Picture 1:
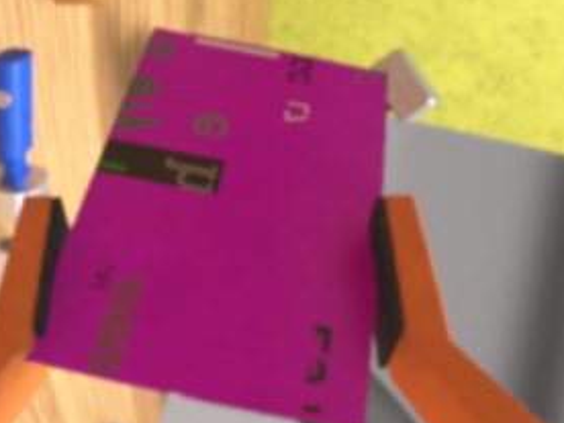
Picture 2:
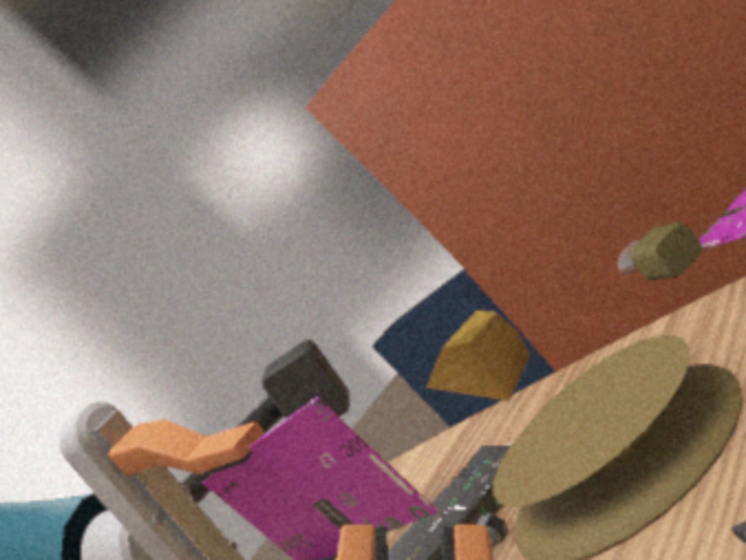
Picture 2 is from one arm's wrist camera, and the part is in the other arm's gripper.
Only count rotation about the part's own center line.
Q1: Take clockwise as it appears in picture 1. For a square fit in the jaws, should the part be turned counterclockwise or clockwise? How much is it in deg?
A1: Counterclockwise, 5°
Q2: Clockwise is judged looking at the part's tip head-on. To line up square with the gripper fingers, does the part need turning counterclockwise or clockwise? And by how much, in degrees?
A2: Clockwise, 5°
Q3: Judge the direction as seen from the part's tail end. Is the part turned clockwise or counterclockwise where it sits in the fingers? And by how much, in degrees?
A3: Clockwise, 5°
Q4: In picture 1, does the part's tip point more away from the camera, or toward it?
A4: Away
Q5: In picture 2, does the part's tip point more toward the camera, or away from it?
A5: Toward
